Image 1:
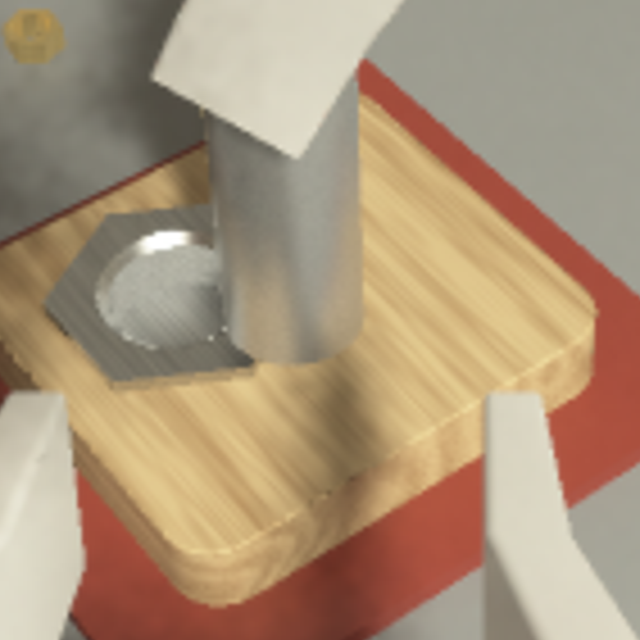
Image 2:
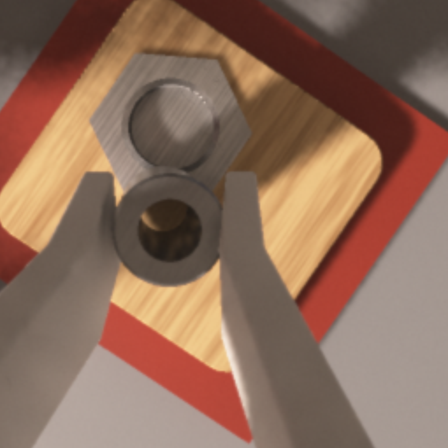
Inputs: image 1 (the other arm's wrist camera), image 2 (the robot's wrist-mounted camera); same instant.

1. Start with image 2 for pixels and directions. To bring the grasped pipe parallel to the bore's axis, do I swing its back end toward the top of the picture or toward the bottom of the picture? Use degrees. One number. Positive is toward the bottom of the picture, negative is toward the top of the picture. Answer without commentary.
0
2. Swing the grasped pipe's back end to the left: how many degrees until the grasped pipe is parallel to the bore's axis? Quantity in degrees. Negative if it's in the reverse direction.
5
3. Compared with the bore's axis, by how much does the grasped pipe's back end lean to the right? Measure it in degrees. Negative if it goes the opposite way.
5
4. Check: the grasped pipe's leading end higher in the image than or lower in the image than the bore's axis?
Lower
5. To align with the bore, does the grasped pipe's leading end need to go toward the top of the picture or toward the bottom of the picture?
Up
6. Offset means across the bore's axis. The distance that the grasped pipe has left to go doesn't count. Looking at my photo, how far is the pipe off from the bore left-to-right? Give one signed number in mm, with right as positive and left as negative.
-1.8 mm
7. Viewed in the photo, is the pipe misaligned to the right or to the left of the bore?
Left
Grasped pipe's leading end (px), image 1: (294, 316)
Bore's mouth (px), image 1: (176, 288)
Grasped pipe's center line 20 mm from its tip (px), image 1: (287, 213)
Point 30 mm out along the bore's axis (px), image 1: (150, 141)
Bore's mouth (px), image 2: (170, 127)
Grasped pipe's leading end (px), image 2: (163, 207)
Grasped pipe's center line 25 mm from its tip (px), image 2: (165, 214)
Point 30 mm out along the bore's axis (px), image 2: (163, 124)
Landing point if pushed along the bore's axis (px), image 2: (163, 207)
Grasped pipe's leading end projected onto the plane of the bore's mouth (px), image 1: (295, 325)
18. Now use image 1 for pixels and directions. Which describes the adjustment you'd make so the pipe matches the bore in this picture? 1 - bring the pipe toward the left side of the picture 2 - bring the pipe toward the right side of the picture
1
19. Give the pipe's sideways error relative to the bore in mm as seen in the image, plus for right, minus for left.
+16.9 mm
